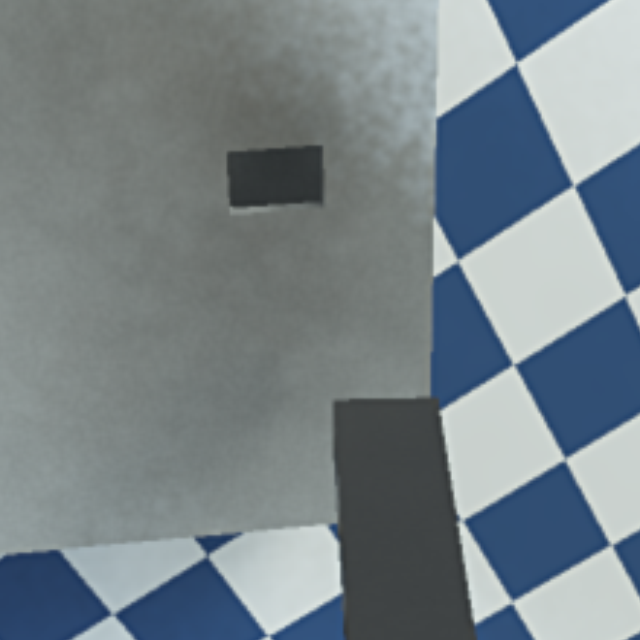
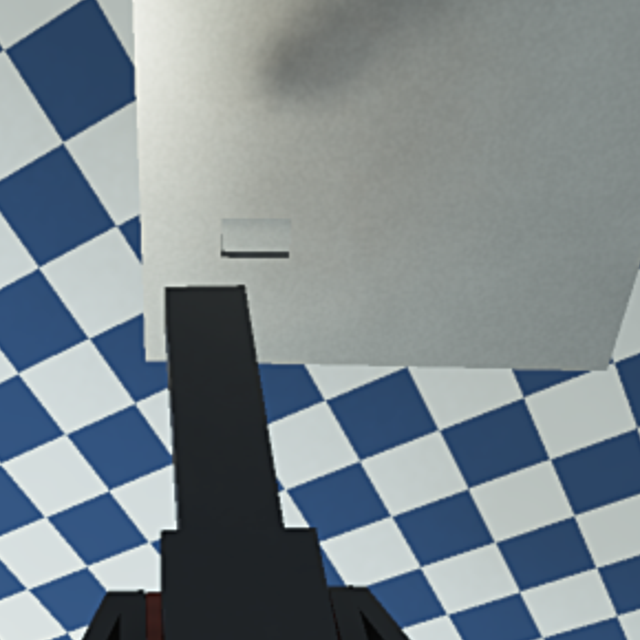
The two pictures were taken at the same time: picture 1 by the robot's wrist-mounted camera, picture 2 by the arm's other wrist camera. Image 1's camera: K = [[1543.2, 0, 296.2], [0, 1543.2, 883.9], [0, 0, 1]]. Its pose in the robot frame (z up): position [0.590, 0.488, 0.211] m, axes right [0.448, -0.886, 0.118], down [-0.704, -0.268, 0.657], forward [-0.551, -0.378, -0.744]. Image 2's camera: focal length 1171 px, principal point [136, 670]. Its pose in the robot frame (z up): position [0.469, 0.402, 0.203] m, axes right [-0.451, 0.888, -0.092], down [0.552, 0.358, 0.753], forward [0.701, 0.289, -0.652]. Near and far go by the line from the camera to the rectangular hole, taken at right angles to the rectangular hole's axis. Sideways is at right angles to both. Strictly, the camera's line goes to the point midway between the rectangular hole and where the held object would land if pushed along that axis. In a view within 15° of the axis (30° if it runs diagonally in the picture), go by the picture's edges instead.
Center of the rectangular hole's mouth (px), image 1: [276, 180]
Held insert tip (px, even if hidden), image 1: [384, 424]
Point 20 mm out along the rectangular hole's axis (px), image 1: [297, 243]
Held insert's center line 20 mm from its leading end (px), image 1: [397, 539]
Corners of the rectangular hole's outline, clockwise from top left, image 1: [226, 152], [323, 144], [324, 207], [230, 214]
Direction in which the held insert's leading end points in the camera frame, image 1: [-0.01, -0.71, 0.70]
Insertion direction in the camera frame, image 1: [-0.12, -0.66, 0.74]
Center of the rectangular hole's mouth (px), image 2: [255, 238]
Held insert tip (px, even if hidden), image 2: [204, 306]
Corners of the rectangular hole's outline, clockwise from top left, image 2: [221, 217], [291, 218], [288, 258], [220, 257]
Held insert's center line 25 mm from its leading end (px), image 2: [216, 417]
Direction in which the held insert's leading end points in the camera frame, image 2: [-0.01, -0.71, 0.70]
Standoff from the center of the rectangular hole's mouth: 37.8 mm
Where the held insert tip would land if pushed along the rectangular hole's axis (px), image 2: [218, 164]
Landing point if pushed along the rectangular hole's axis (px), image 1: [332, 281]
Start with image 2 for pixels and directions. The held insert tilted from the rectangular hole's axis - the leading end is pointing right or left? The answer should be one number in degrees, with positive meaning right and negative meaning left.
-6
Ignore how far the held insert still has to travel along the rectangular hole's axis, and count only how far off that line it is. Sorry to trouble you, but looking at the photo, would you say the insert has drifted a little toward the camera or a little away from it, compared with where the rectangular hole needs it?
toward
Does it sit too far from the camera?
No.
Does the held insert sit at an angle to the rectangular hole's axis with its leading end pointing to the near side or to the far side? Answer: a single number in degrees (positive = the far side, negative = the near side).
+4
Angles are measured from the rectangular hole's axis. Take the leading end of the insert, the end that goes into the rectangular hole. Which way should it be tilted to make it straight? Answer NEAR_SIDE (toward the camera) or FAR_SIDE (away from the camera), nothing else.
NEAR_SIDE
